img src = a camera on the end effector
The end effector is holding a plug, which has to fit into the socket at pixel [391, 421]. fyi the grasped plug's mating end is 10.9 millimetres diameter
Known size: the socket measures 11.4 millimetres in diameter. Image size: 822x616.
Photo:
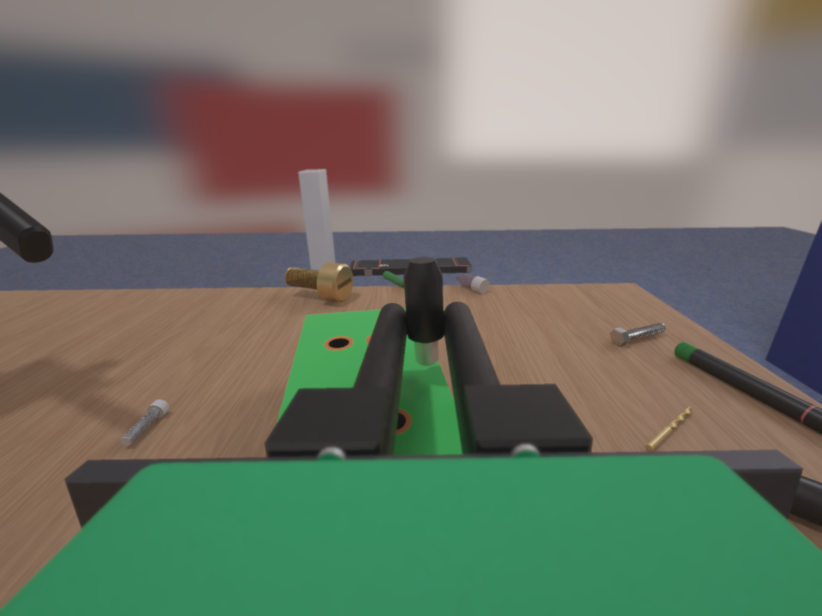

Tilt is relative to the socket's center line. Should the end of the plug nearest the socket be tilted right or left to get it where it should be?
left
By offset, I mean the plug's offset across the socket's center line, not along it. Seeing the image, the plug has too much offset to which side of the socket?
The right
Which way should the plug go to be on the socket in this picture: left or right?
left
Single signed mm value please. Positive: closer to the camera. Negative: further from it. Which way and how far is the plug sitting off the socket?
-31.3
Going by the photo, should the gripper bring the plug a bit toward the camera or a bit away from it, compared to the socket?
A bit toward the camera, 31.3 mm.
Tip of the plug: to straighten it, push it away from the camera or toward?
Away
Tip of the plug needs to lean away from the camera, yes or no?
Yes
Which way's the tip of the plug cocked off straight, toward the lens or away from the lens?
Toward
